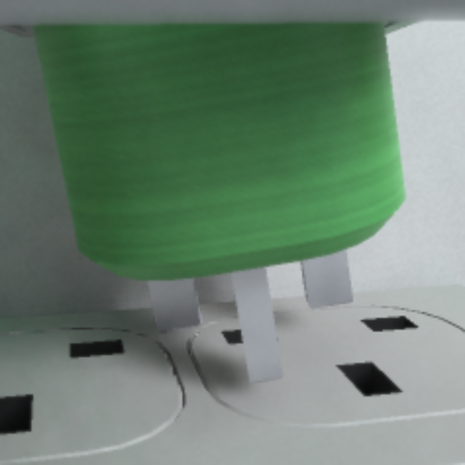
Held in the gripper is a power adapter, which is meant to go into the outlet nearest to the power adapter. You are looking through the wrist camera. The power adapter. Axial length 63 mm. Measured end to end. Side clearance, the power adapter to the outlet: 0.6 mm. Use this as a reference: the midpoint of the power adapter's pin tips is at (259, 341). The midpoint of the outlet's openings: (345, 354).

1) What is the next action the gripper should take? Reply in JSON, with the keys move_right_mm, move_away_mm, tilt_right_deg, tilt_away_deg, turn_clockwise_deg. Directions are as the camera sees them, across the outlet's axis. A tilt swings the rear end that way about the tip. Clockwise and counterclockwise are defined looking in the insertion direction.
{"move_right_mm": 11.5, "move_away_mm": 4.1, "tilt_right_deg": 9, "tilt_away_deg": 4, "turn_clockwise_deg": -12}

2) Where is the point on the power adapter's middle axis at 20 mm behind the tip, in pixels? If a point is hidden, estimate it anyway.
(235, 196)

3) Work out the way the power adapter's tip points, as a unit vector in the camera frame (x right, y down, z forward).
[0.17, 0.97, 0.17]

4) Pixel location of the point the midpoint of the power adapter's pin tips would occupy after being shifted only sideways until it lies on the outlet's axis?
(345, 334)

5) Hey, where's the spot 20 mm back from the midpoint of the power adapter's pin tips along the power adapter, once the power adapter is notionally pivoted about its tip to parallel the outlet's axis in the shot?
(260, 193)

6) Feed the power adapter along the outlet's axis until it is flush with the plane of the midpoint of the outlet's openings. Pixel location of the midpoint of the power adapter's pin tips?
(259, 362)

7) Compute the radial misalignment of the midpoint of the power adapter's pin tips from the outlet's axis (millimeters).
12.2 mm

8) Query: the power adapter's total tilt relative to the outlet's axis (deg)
9°
